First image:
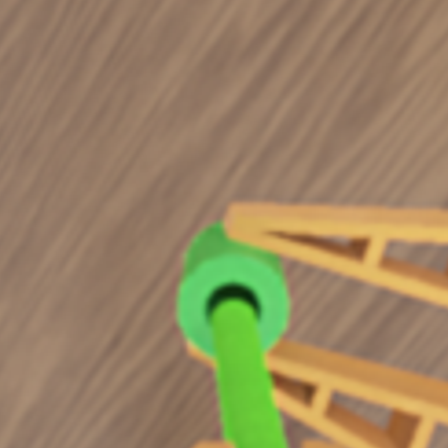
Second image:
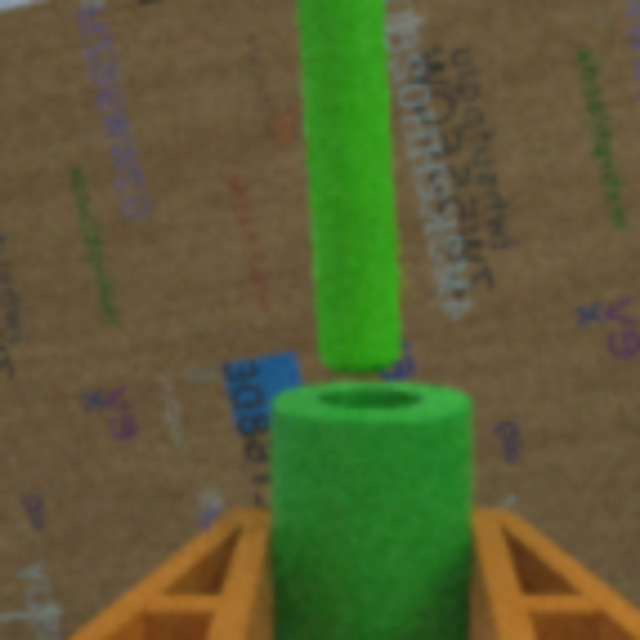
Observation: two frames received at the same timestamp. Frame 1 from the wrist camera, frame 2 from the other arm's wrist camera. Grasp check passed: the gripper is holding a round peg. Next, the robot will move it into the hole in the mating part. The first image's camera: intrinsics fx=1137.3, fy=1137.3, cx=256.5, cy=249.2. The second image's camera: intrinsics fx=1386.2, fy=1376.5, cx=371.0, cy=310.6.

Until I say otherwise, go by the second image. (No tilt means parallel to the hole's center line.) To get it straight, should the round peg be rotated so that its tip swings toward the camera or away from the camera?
Toward the camera
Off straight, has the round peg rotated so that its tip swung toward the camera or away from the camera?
Away from the camera
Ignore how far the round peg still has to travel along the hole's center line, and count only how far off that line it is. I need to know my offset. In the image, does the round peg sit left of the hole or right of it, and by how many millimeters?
Left of it, 1.1 mm
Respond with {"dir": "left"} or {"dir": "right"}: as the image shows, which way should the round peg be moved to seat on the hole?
{"dir": "right"}
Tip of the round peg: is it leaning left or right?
Right.
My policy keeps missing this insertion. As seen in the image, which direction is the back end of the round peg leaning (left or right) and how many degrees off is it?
Left, 3.0 degrees
